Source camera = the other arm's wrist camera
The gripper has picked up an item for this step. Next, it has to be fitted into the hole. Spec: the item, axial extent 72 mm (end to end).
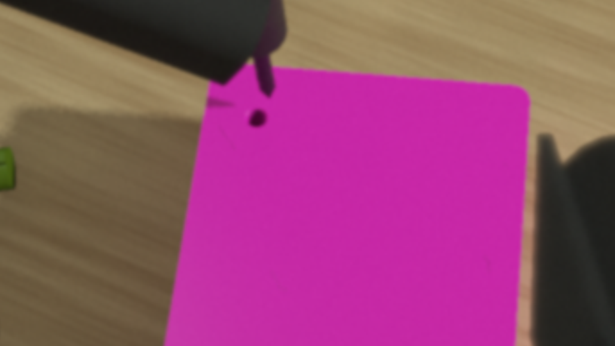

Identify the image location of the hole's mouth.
(256, 117)
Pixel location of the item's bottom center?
(269, 97)
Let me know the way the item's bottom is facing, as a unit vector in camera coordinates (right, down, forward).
[0.03, 0.47, 0.88]
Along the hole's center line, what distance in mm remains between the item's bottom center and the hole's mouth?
5 mm
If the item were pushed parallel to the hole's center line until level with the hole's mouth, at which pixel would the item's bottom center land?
(271, 108)
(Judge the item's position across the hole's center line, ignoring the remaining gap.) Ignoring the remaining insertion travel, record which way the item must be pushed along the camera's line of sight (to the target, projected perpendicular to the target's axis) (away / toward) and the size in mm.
Toward, 1 mm
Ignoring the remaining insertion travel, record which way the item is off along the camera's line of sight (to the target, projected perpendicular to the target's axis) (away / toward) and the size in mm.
Away, 1 mm
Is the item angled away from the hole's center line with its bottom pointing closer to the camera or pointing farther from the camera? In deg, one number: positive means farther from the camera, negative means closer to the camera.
0
